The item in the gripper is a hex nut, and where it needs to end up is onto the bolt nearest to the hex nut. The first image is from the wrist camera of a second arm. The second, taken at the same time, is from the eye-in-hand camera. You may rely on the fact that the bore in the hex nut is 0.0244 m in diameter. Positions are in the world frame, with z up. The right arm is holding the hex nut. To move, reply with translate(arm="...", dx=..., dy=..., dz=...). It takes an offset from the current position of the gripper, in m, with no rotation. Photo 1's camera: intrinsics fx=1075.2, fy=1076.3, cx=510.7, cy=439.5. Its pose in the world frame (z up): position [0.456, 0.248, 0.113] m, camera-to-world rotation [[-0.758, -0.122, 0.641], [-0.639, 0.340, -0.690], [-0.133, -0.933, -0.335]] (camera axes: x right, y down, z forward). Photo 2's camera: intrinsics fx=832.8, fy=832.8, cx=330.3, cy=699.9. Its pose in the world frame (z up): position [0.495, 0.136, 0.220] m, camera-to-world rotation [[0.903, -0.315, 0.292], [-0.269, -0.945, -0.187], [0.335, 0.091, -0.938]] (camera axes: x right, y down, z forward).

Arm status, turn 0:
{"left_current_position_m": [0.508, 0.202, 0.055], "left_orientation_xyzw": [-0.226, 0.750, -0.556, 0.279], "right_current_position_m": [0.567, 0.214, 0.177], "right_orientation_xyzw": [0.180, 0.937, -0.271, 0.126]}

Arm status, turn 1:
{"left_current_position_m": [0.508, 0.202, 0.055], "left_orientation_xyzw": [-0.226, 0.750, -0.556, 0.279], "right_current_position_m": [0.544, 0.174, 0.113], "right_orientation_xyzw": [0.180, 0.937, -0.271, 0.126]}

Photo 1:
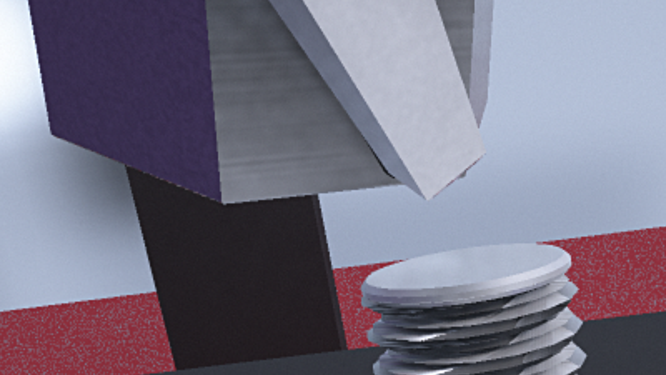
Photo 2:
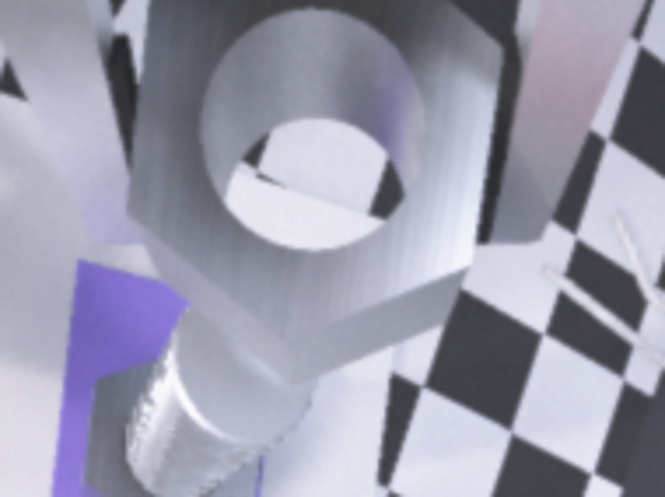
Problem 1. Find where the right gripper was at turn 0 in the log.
[0.567, 0.214, 0.177]
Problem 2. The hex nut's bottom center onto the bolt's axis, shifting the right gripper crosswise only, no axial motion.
translate(arm="right", dx=-0.009, dy=-0.013, dz=0.000)
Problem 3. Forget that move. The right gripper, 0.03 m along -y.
translate(arm="right", dx=0.000, dy=-0.030, dz=0.000)
